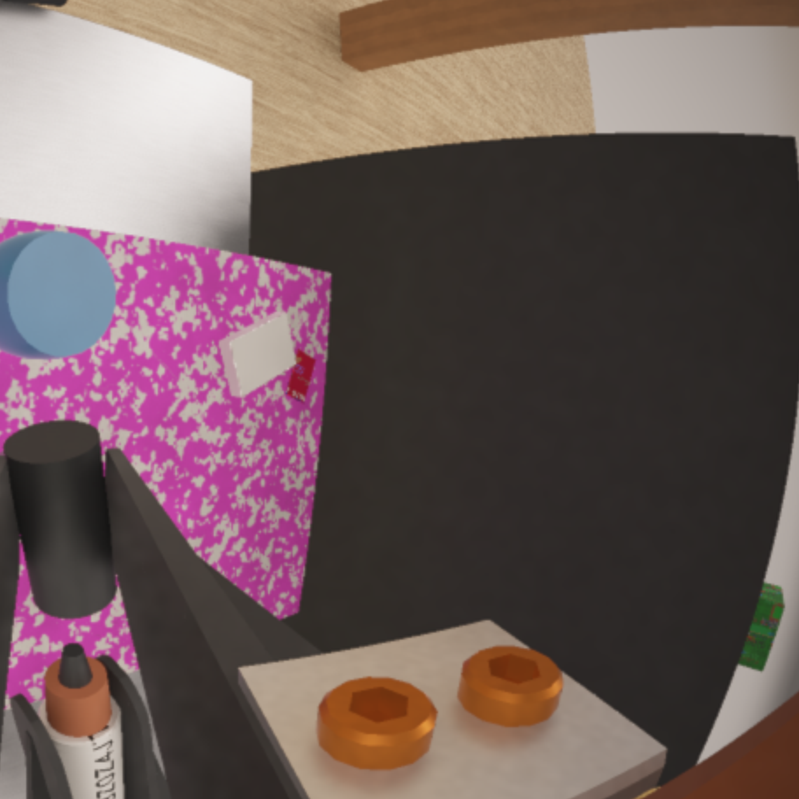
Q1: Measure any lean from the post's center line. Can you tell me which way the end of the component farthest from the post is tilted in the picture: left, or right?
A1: Left
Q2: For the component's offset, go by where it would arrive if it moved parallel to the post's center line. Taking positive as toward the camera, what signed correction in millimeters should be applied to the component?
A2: +5.8 mm
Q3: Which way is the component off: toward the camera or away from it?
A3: Away from the camera, 5.8 mm.
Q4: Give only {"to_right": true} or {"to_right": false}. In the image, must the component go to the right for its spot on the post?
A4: {"to_right": false}
